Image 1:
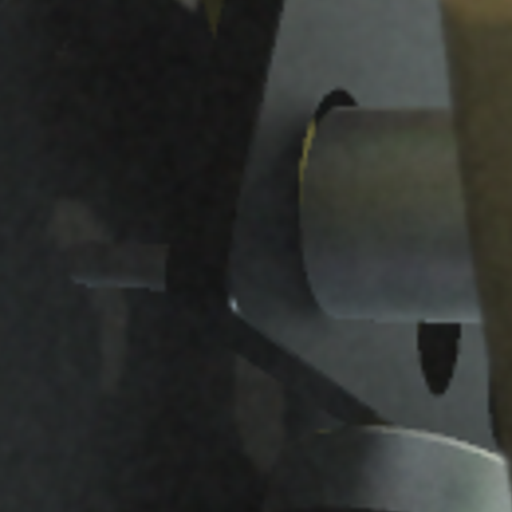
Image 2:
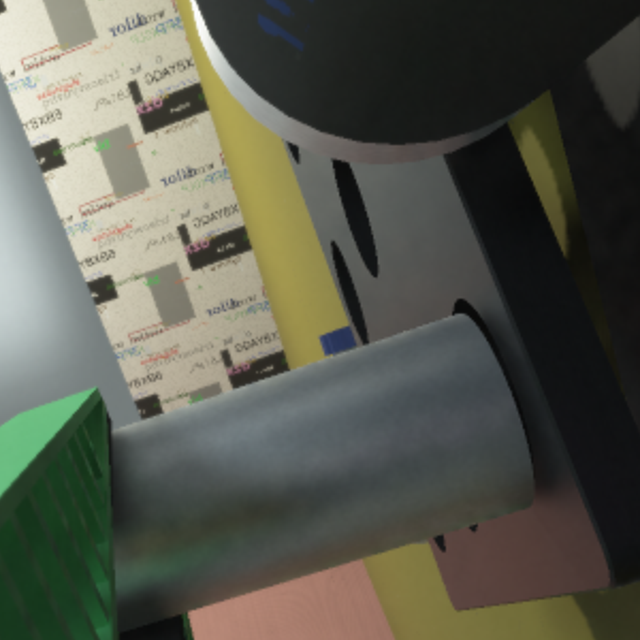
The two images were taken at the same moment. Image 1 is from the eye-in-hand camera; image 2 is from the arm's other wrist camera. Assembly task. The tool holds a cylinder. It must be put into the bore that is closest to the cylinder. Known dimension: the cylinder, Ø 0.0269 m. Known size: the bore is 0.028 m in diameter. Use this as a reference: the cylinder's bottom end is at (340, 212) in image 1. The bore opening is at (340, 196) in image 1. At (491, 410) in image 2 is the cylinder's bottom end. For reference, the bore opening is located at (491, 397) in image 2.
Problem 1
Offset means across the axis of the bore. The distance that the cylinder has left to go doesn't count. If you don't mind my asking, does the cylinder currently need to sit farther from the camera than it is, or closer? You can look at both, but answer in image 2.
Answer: farther

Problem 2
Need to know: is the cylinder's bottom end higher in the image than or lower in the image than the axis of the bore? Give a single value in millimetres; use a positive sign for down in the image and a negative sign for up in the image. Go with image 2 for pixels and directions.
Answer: 2
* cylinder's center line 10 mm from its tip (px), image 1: (413, 214)
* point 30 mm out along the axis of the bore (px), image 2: (276, 466)
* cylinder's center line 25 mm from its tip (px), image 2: (307, 469)
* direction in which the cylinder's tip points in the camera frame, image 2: [0.94, -0.31, -0.15]
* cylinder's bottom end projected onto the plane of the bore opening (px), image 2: (500, 407)
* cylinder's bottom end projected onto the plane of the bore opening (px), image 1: (331, 212)
